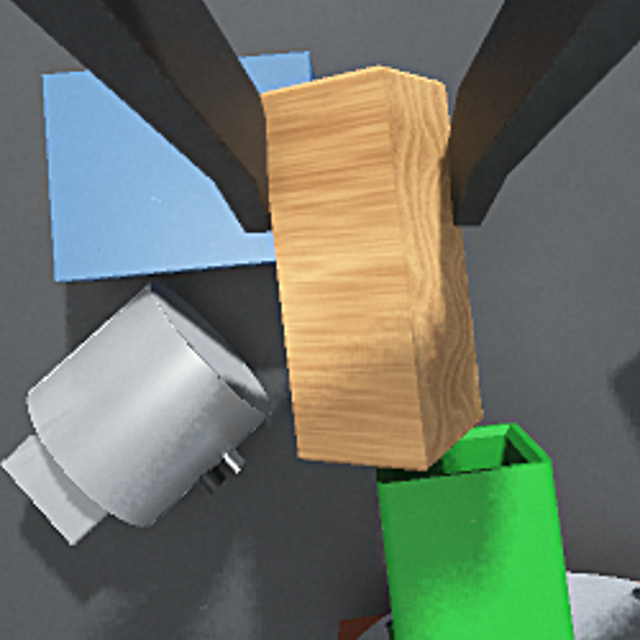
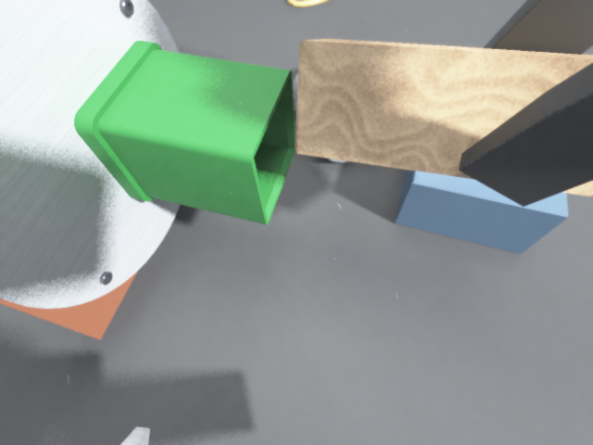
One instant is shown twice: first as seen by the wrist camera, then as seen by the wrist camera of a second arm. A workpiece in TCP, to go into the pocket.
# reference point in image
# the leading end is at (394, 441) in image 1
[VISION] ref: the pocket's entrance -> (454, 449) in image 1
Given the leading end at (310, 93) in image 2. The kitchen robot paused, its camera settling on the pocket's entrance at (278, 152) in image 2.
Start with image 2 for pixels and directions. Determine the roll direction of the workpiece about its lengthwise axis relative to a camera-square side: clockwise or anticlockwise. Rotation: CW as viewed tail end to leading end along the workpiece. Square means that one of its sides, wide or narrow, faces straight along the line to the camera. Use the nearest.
anticlockwise
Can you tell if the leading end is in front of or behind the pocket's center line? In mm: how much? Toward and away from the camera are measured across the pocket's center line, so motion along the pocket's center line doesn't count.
in front, 0.5 mm
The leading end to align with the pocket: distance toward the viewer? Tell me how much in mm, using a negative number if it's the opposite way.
-0.5
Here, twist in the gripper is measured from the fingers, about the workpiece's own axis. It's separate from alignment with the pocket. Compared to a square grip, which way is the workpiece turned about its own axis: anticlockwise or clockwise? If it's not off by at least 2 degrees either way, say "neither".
clockwise
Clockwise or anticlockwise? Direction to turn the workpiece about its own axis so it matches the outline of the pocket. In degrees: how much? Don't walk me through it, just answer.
anticlockwise, 31 degrees
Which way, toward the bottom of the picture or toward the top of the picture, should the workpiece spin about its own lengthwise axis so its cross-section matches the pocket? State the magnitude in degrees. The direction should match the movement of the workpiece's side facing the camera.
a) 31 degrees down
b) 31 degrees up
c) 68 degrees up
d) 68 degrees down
a
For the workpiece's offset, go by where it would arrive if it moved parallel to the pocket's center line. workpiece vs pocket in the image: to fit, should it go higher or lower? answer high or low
low
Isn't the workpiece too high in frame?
Yes
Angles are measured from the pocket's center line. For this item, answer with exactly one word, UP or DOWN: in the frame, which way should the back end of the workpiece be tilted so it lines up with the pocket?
DOWN
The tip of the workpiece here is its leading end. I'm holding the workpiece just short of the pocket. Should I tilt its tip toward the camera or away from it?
Toward the camera.
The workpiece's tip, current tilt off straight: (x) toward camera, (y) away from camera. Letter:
y
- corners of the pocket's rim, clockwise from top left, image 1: (388, 441), (504, 427), (532, 459), (393, 477)
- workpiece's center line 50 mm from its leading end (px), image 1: (369, 221)
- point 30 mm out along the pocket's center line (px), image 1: (439, 328)
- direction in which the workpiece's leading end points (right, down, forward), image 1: [0.11, 0.99, 0.01]
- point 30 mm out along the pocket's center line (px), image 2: (364, 169)
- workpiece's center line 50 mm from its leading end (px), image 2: (475, 109)
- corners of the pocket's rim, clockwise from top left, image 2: (288, 84), (293, 149), (269, 213), (257, 156)
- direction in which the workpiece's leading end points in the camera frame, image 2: [-0.95, -0.19, 0.24]
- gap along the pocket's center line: 7.6 mm
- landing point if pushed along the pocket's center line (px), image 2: (288, 89)
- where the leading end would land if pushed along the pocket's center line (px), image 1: (398, 475)
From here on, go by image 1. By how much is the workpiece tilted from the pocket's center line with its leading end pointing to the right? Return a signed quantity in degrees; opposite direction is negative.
0
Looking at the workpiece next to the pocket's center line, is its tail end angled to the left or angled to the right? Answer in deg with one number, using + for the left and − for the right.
0
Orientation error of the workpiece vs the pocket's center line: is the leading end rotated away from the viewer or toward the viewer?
away
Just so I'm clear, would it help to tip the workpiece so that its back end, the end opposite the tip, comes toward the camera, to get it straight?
No
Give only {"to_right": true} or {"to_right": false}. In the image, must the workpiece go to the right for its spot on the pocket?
{"to_right": true}
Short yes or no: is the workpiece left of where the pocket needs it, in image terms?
Yes
